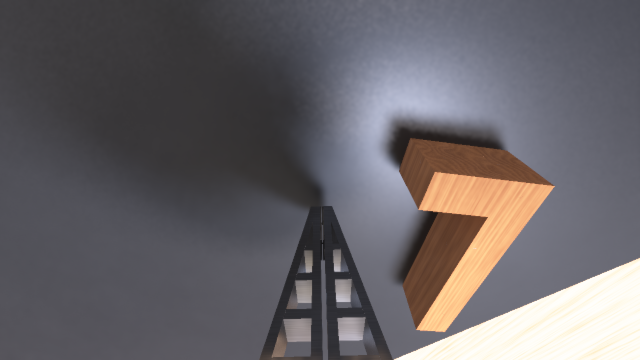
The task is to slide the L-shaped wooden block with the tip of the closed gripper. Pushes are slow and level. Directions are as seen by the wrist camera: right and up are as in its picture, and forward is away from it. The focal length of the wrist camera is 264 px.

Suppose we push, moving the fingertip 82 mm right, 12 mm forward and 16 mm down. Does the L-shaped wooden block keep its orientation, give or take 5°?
No

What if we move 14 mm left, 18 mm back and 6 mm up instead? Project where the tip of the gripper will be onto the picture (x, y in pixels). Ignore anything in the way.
(284, 207)

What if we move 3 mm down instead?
(321, 223)

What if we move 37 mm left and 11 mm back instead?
(231, 221)

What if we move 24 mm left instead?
(269, 216)

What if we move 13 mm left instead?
(292, 216)
